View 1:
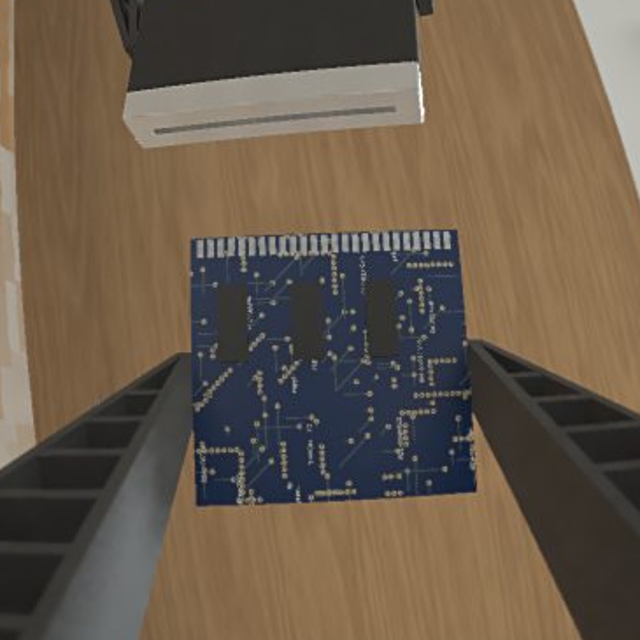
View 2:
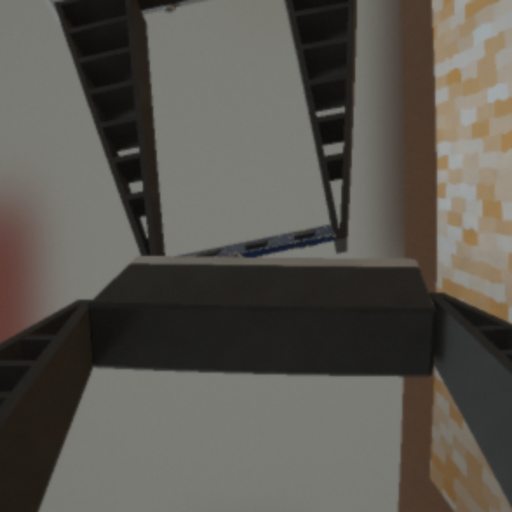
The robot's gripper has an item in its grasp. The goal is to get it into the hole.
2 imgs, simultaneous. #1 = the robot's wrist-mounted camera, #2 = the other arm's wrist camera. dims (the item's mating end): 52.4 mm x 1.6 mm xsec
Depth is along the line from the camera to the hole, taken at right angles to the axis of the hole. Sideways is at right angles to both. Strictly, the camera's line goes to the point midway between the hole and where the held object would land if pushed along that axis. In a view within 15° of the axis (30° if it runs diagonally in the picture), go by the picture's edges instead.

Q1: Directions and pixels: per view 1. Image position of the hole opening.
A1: [271, 119]

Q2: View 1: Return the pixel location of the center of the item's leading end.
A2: [324, 233]

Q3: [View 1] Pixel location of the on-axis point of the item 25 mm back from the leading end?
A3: [330, 361]

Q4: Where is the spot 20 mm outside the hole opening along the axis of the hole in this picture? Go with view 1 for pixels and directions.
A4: [266, 202]

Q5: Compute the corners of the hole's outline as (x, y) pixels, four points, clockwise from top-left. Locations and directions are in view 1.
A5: [153, 129], [394, 106], [395, 111], [156, 134]

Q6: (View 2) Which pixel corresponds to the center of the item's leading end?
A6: [237, 257]

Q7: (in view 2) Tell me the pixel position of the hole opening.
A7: [274, 285]

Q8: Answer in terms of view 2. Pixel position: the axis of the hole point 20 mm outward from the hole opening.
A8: [280, 263]

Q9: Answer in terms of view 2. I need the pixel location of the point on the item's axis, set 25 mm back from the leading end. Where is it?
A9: [245, 249]

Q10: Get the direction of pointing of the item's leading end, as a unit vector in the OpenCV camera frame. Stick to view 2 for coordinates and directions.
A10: [-0.09, 0.08, -0.99]

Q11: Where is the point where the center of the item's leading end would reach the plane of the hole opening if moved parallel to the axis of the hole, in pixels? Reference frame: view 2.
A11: [222, 286]

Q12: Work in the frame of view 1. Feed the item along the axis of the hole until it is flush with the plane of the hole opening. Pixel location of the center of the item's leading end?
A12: [326, 115]

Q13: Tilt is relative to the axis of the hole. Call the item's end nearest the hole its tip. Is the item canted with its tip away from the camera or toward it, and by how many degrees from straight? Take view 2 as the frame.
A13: Tip toward the camera, 9°

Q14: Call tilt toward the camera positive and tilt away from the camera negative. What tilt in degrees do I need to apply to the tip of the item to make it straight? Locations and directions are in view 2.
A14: -9°

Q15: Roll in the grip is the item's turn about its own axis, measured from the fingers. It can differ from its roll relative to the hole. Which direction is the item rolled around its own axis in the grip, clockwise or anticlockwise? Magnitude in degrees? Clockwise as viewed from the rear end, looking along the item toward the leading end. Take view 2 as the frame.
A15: 1 degree clockwise

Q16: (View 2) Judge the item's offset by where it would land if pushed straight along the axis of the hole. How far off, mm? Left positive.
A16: 10.8 mm

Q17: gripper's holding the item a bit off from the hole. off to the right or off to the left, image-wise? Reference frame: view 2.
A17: to the left

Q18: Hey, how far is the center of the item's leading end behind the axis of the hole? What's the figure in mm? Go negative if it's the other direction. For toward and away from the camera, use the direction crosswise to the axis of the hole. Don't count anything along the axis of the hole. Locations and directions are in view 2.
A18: 4.8

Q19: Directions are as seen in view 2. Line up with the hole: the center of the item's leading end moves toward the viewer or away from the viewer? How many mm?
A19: 4.8 mm toward

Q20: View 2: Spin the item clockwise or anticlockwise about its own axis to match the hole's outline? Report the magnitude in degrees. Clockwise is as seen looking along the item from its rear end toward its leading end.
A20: 12 degrees anticlockwise
